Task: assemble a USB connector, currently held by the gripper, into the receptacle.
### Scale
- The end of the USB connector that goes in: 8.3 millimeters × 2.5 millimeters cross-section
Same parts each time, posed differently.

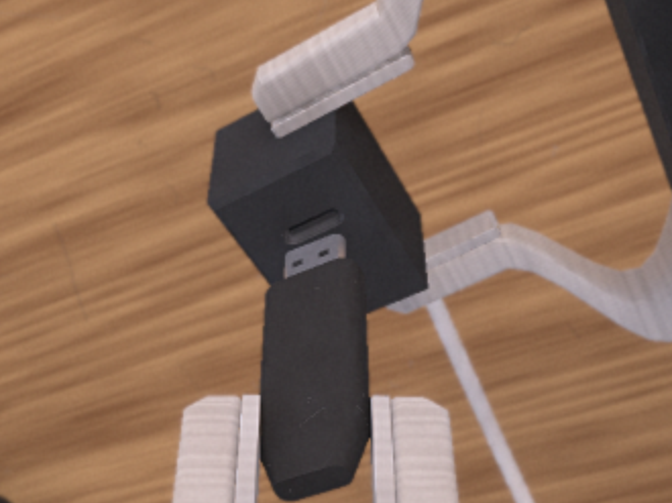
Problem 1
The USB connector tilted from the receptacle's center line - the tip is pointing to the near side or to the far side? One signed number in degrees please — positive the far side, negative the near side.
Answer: 0
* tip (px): [315, 248]

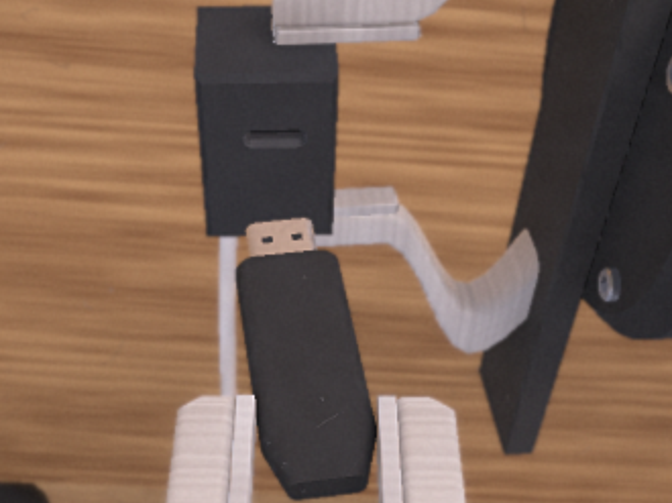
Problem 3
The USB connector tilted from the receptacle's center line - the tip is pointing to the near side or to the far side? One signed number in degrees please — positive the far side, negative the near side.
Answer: -5
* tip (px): [278, 226]

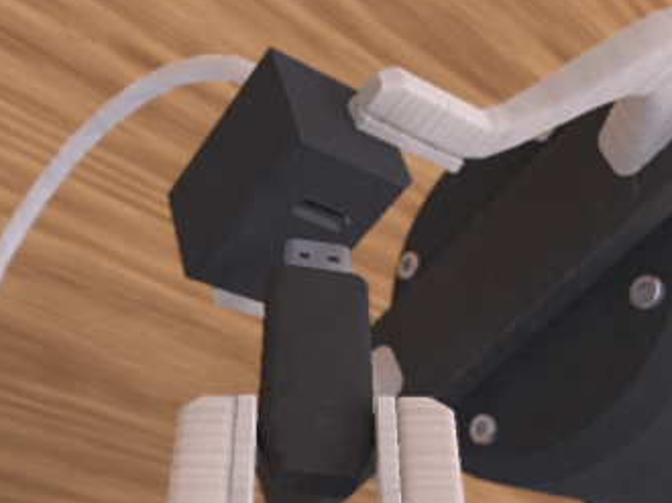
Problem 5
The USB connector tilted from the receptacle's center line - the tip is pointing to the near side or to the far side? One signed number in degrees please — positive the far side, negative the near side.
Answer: +9
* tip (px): [317, 248]

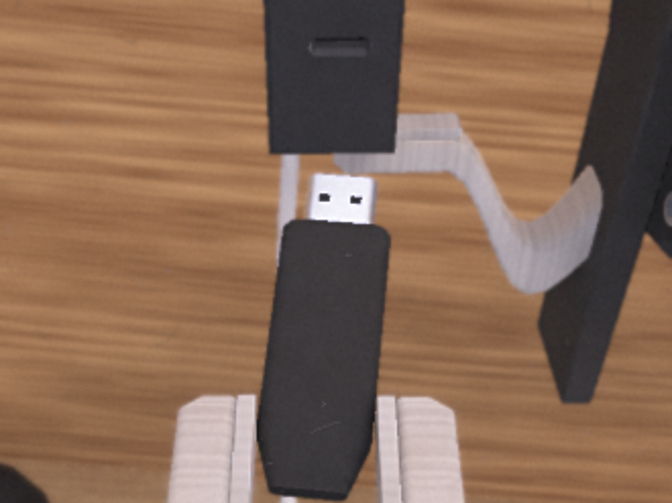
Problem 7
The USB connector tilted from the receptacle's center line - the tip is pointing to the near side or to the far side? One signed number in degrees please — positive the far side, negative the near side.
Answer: -22
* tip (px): [343, 180]

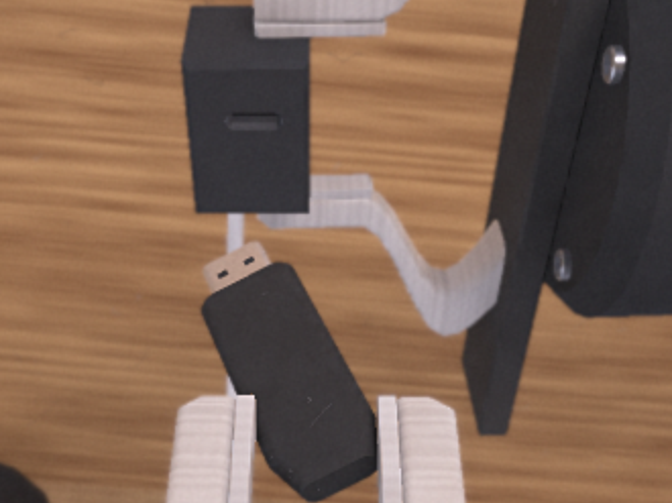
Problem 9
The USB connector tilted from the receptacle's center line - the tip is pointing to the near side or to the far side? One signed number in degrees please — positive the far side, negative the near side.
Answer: +3
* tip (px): [231, 258]
